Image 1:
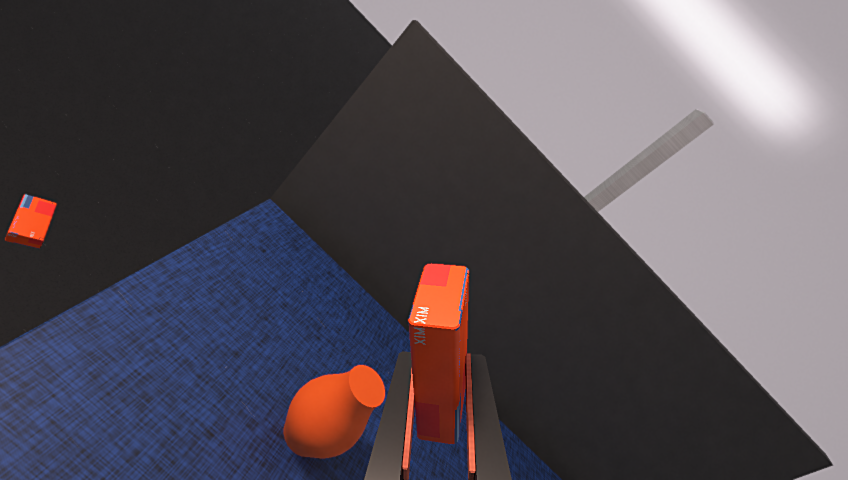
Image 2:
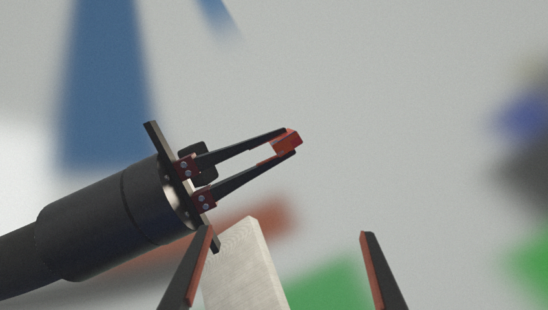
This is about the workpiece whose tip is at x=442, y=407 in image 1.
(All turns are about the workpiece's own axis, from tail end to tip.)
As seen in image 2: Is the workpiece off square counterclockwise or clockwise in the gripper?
Counterclockwise
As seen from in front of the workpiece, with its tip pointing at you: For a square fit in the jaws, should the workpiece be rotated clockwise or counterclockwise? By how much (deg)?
Clockwise, 7°
